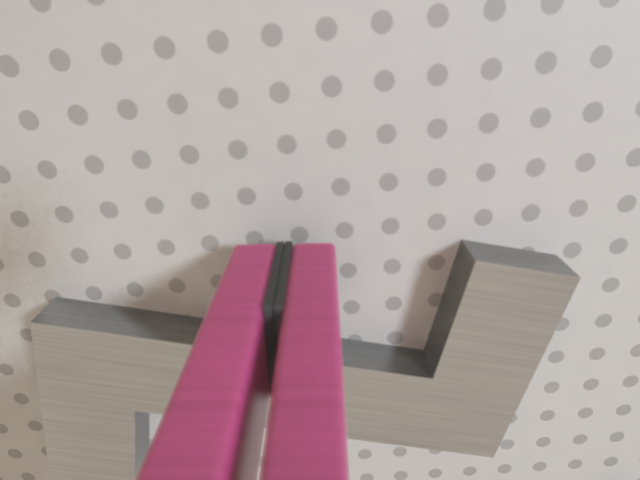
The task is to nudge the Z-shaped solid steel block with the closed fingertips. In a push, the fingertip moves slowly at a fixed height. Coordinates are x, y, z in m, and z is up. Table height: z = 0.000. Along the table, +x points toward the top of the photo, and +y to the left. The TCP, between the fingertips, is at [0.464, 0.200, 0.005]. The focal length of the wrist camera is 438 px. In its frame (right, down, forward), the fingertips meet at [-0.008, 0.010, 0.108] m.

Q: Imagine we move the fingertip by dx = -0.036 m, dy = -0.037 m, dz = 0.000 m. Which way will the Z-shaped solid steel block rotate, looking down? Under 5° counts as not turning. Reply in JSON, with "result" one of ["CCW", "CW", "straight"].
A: {"result": "CW"}

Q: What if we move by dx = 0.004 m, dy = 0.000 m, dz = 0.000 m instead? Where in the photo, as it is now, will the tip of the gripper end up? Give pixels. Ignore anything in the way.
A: [286, 265]

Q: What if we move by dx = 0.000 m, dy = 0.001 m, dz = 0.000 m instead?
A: [283, 280]
